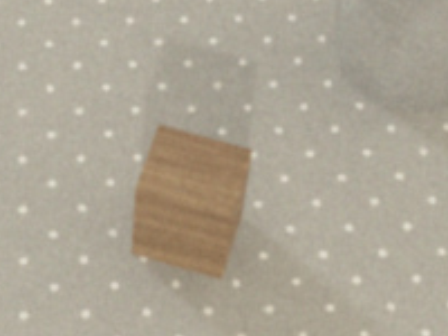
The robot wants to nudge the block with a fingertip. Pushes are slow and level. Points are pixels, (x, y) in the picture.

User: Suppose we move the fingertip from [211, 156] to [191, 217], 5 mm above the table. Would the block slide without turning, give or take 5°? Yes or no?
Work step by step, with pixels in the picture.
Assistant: In the picture, it goes mostly down.
The center of mass is at [190, 202]. Projected to the push's height, it's at [187, 228].
The push's line passes through the center of mass.
Pushing down, through the center of mass, slides it with almost no turn.
Answer: Yes
